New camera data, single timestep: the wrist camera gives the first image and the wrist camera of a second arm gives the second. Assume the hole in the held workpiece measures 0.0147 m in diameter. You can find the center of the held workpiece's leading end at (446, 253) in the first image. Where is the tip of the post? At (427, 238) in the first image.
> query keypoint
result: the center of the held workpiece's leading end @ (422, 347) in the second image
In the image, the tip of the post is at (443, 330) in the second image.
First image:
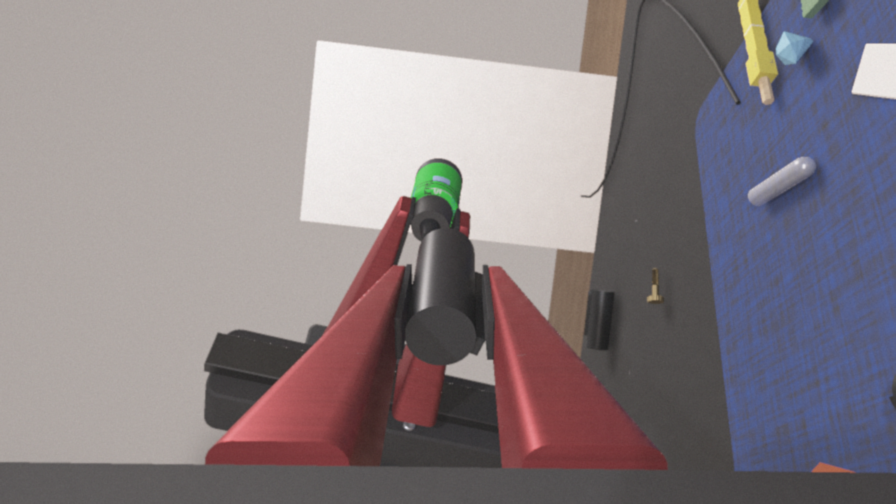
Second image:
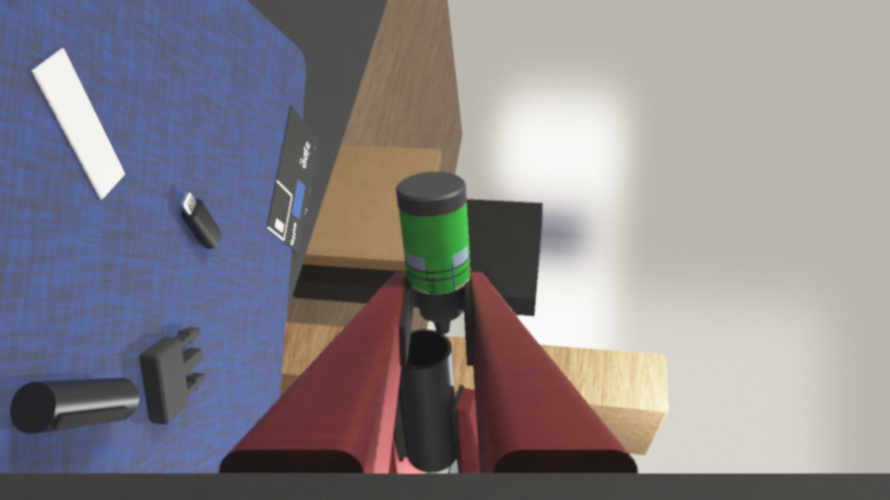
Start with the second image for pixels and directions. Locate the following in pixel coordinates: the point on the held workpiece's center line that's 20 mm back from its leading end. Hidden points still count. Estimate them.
(427, 397)

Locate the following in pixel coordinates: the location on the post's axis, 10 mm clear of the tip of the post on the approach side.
(445, 358)

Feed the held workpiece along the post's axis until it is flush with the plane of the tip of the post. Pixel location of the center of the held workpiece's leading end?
(420, 331)

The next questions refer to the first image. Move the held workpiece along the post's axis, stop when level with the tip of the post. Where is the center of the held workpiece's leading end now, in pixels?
(447, 244)
